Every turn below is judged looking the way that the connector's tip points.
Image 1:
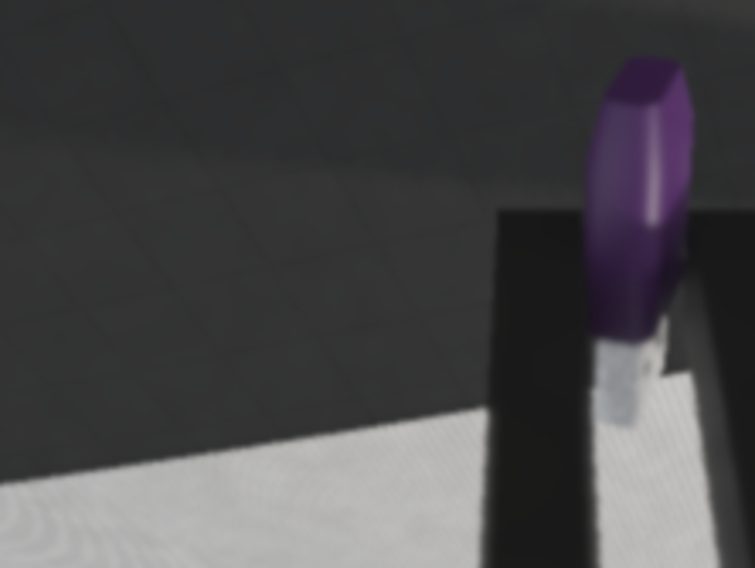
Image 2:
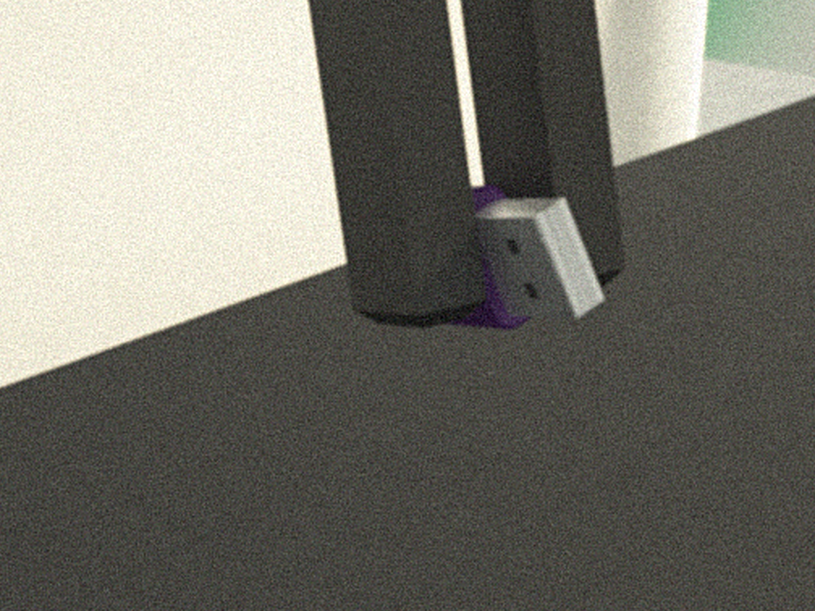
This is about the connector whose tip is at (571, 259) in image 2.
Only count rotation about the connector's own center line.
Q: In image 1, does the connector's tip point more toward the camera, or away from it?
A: away
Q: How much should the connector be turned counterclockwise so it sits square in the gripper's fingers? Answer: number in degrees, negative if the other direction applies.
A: 18
